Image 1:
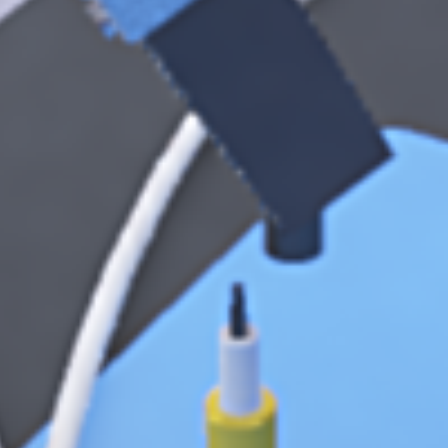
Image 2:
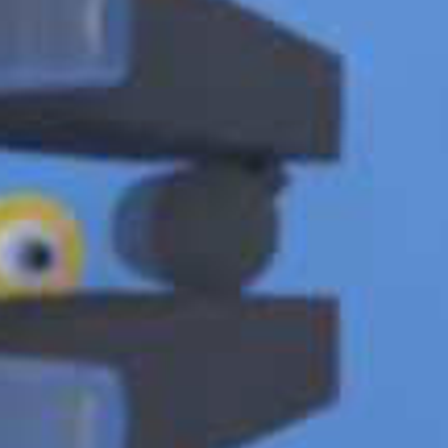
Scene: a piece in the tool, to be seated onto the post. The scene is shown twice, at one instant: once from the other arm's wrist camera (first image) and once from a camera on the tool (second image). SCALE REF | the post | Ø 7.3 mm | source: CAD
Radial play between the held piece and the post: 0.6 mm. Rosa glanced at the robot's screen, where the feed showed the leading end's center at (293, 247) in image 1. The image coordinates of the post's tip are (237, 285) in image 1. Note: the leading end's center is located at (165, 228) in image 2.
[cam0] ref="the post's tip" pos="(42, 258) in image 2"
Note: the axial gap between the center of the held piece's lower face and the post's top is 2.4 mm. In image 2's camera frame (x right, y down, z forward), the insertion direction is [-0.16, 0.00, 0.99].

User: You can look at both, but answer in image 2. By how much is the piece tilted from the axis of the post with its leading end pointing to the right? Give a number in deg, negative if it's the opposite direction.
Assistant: 0

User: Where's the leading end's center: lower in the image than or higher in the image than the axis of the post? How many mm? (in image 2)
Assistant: 3 mm higher
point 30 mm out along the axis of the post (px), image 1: (233, 128)
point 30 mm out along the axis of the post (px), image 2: (69, 265)
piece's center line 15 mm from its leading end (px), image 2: (189, 229)
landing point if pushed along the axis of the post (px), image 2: (161, 228)
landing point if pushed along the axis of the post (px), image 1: (293, 259)
